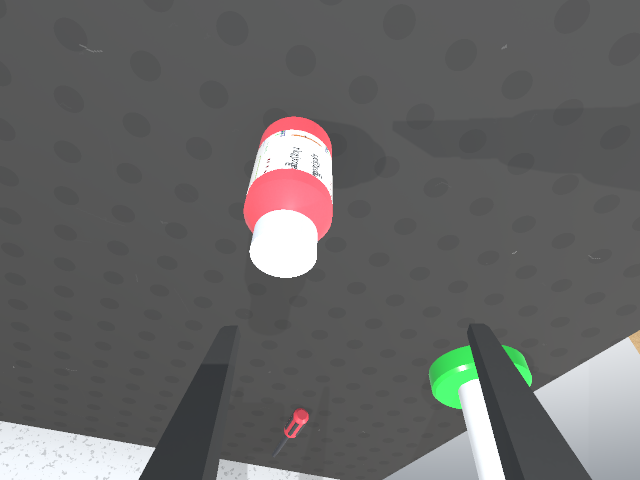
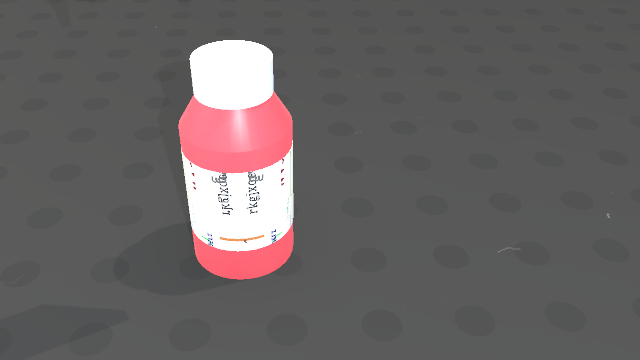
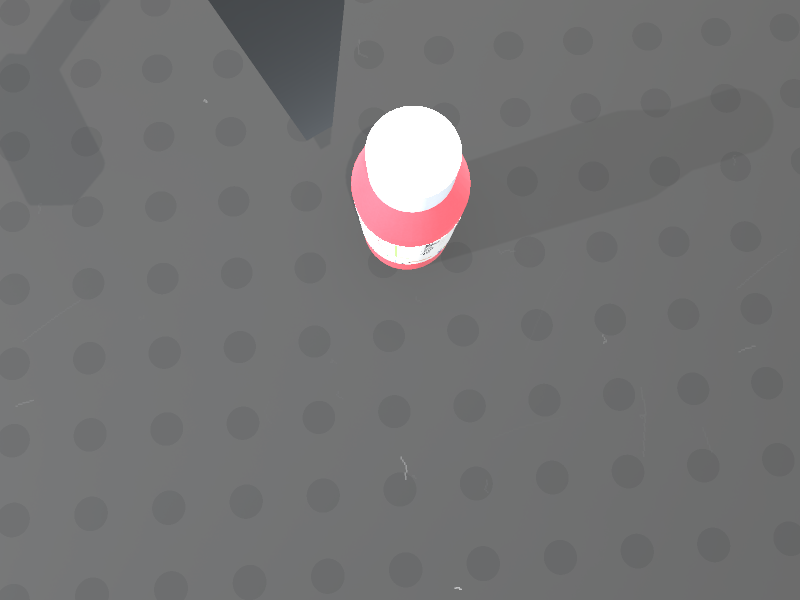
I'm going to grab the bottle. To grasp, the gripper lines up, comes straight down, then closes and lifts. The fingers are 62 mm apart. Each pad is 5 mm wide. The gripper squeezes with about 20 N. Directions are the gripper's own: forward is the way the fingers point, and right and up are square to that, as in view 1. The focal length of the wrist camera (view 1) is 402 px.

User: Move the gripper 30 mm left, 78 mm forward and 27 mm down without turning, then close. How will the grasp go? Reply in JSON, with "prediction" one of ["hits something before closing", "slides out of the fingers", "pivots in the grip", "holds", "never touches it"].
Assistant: {"prediction": "holds"}

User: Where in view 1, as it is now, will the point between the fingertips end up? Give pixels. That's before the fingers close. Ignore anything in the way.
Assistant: [279, 222]

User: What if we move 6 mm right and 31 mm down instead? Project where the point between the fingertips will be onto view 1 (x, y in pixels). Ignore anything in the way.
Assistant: [368, 385]

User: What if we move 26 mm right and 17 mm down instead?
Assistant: [438, 361]

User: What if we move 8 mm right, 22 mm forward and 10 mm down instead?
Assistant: [374, 292]

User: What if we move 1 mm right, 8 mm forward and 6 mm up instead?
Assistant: [356, 292]

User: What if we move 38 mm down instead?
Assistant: [350, 395]

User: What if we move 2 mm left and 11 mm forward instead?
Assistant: [343, 296]

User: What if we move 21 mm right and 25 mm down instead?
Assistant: [418, 374]

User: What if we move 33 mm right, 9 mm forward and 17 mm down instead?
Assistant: [457, 336]
